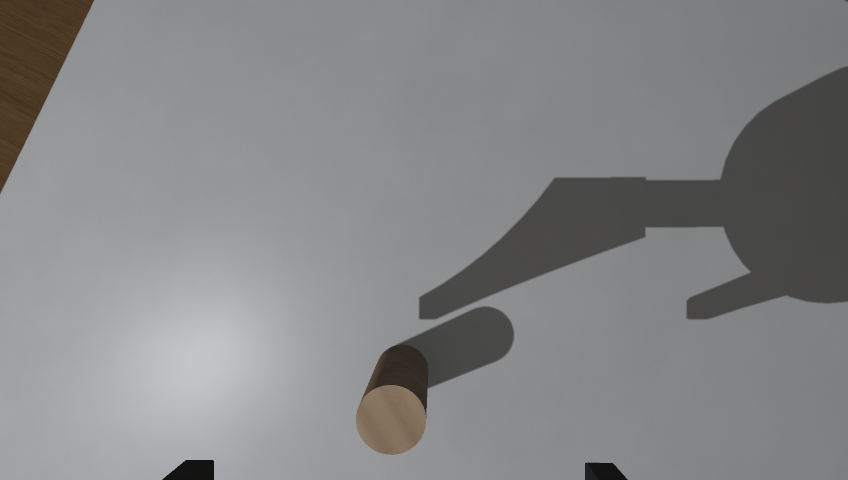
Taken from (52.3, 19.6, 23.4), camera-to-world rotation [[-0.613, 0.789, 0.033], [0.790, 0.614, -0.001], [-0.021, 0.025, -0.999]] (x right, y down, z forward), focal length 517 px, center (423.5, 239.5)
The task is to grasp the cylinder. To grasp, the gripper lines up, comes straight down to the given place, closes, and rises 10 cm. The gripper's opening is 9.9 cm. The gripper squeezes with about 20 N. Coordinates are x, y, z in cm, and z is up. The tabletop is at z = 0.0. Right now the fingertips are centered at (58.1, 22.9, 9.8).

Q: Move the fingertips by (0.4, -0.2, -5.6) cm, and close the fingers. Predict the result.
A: It's held firmly, and lifts cleanly.

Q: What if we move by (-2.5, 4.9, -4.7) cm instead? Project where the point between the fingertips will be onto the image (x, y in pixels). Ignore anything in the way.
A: (559, 441)
